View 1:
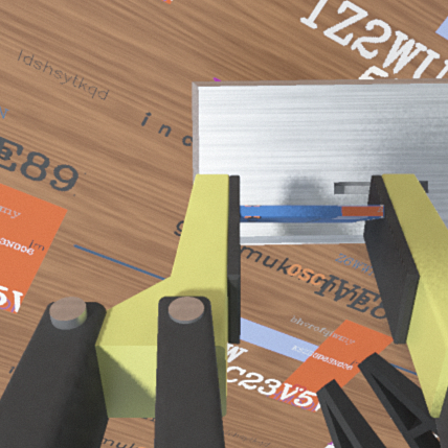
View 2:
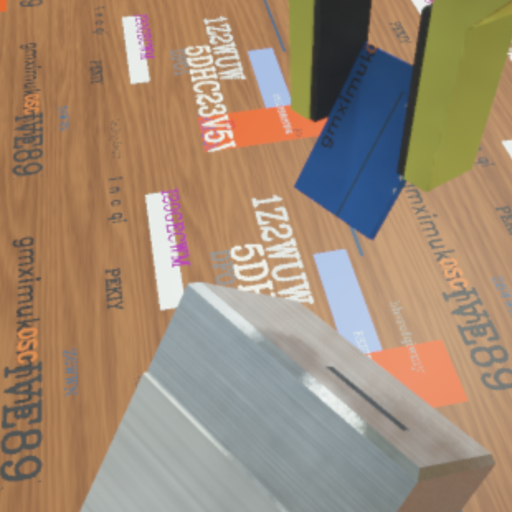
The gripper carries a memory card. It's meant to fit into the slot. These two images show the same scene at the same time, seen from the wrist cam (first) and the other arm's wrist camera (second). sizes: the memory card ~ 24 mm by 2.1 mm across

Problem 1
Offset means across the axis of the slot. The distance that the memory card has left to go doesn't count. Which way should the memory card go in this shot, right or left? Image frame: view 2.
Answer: It should go right.

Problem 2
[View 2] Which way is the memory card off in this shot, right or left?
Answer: It's off to the left.

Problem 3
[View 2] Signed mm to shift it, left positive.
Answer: -27.0 mm

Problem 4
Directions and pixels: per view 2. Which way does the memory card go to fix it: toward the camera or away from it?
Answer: Toward the camera, 5.4 mm.

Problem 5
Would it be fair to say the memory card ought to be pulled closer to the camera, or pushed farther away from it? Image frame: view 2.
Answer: pulled
